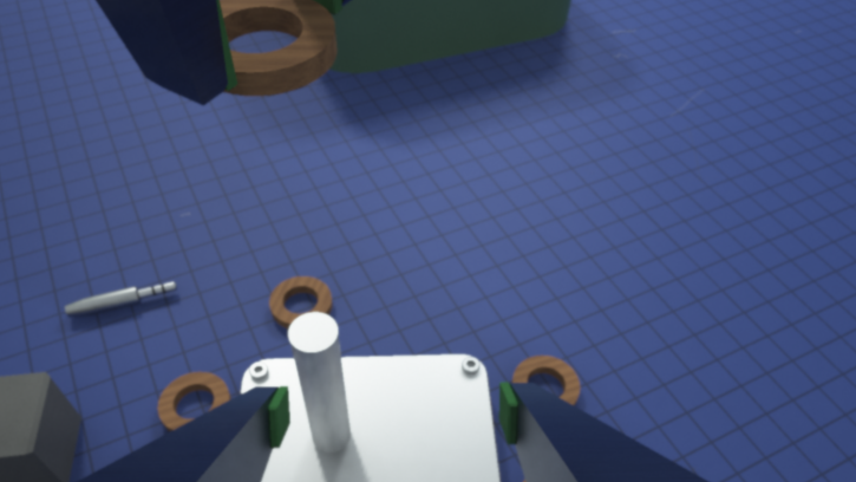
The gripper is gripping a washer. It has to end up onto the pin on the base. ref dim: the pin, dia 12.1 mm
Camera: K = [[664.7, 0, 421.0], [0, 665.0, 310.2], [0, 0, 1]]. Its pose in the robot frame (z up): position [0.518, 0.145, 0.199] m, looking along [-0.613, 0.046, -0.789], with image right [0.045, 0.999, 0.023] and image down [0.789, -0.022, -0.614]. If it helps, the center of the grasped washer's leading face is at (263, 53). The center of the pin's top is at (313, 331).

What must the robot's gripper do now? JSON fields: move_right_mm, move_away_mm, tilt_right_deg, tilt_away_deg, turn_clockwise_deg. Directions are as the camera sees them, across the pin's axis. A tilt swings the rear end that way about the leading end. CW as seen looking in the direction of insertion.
{"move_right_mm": 0.0, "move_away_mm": 0.1, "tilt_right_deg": 0, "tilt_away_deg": 0, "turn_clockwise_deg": 0}
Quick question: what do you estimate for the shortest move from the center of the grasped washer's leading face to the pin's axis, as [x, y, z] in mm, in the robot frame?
[-0.1, 0.0, 0.0]
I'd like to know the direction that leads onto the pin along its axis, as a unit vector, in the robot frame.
[0.00, 0.00, -1.00]
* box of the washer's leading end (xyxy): [188, 15, 336, 97]
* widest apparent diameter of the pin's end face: 49 px
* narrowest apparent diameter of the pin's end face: 39 px
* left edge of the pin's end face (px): (288, 336)
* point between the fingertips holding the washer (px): (265, 39)
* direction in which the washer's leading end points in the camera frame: [-0.02, 0.61, 0.79]
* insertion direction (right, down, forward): [-0.02, 0.61, 0.79]
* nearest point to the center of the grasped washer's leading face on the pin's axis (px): (263, 53)
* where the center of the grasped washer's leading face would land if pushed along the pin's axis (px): (313, 332)
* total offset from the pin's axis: 0.1 mm
